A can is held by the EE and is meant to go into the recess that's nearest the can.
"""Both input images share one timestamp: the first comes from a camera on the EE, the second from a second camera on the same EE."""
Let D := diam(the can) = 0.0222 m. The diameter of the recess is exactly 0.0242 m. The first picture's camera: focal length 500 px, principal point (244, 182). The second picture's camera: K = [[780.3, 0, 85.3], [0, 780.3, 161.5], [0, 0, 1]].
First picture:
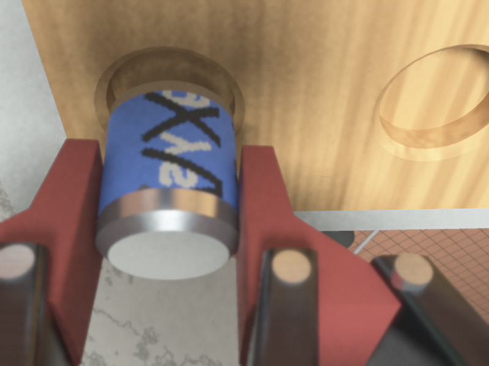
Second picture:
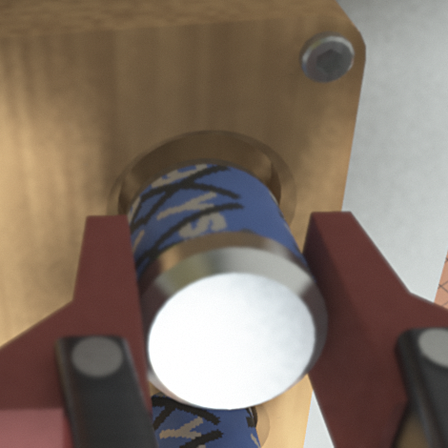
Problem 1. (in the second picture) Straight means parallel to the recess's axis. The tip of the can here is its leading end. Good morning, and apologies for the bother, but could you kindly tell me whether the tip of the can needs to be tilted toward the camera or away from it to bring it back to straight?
Toward
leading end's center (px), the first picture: (172, 115)
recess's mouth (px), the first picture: (170, 112)
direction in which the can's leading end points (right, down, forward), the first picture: [-0.06, -0.84, 0.53]
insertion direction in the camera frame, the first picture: [-0.03, -0.73, 0.68]
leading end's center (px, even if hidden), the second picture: (199, 223)
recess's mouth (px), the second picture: (201, 211)
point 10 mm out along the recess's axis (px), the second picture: (213, 256)
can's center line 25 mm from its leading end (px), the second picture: (227, 326)
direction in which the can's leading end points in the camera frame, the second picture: [0.01, -0.40, 0.91]
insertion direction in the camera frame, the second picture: [-0.04, -0.56, 0.82]
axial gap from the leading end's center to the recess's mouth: 2 mm
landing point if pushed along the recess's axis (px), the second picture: (197, 215)
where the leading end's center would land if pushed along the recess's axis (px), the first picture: (173, 109)
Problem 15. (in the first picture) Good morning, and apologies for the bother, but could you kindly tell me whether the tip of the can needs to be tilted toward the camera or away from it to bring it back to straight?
Away
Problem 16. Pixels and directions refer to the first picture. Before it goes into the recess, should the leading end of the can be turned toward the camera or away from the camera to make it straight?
away
